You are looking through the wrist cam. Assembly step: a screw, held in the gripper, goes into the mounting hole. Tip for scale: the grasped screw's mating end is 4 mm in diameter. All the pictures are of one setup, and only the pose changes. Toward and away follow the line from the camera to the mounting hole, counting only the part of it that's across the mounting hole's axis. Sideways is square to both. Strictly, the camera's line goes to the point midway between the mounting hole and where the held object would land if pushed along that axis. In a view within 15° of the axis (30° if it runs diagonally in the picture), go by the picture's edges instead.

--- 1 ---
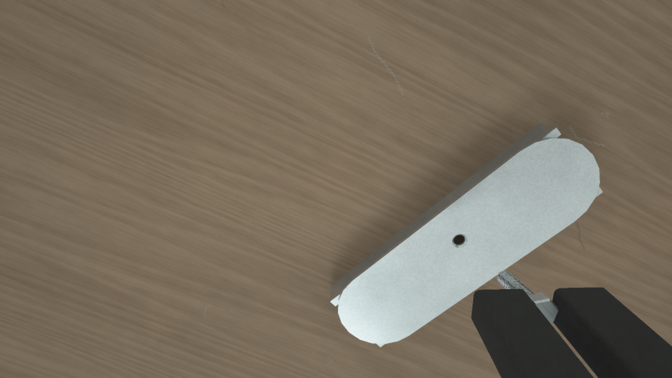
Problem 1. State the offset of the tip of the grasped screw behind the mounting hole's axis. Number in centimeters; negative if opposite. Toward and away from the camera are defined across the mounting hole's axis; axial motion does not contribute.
-0.07
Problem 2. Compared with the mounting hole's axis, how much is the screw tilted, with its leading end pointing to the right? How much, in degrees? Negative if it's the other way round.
-6
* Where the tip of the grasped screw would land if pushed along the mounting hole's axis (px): (470,232)

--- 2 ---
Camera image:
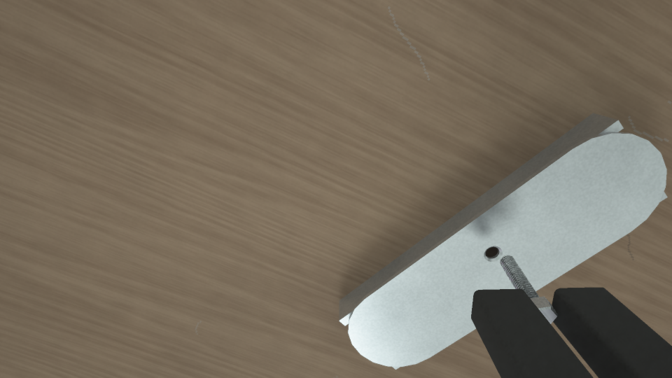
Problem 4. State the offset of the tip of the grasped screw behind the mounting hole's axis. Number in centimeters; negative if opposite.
-0.27
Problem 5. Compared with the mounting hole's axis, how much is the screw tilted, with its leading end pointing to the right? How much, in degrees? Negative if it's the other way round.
4
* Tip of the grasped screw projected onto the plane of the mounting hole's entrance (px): (494,244)

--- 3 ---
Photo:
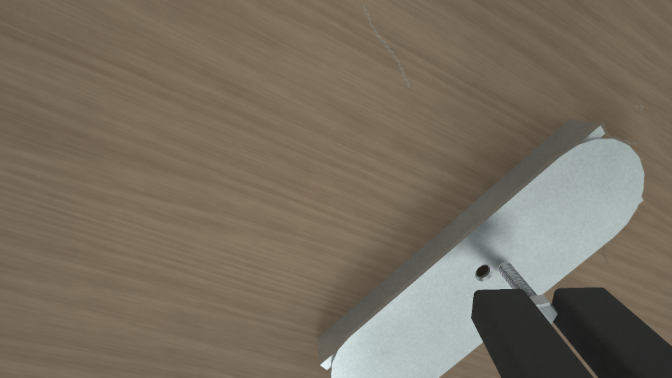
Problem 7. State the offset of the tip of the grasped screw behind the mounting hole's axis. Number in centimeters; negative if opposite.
0.32
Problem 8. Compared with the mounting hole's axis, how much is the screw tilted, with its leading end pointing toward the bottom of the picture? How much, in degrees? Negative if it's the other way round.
-6
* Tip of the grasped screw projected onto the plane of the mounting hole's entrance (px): (504,266)

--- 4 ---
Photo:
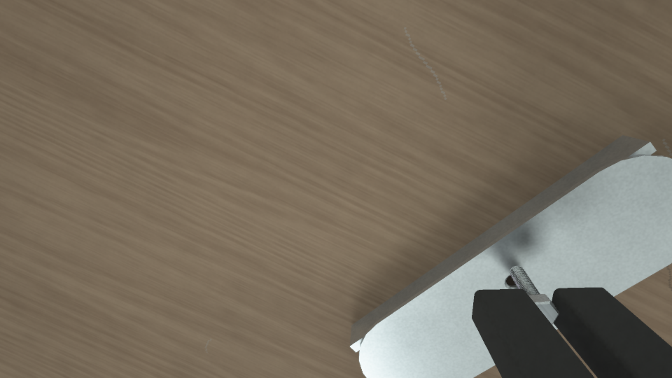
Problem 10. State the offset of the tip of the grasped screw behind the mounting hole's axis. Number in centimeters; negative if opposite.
-0.28
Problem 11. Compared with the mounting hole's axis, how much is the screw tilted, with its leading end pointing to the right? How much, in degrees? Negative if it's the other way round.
3
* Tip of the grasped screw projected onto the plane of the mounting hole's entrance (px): (516,271)

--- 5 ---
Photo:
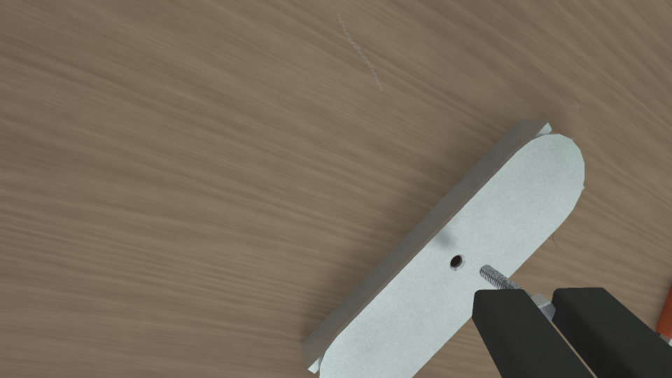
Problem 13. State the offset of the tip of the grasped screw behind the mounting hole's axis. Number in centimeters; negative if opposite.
0.06
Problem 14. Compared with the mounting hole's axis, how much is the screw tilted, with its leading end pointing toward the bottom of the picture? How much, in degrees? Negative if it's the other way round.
0
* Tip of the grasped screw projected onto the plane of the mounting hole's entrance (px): (465,256)

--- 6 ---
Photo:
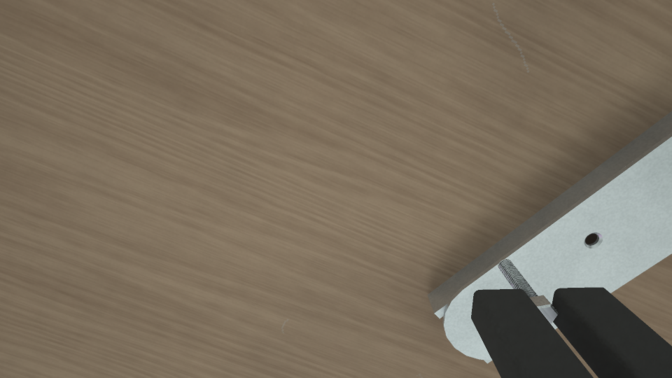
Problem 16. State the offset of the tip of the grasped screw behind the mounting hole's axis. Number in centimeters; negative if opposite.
-2.32
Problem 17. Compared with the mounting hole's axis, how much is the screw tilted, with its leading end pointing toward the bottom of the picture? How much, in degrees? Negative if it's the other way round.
-2
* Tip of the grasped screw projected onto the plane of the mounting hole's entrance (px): (488,244)

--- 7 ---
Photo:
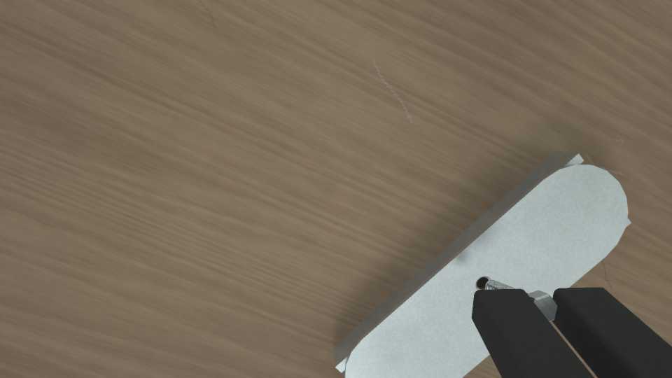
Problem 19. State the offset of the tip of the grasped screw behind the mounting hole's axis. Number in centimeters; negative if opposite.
-0.53
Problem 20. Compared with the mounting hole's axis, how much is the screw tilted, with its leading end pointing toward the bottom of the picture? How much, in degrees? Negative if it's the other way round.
13
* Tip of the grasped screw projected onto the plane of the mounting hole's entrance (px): (475,271)

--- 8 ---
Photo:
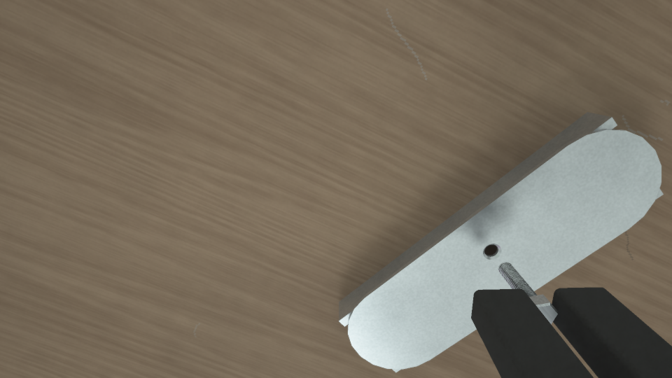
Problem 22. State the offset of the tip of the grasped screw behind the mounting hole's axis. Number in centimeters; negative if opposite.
0.00
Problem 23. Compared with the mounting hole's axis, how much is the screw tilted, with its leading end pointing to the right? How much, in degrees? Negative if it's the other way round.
0
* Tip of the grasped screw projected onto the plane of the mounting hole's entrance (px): (492,251)
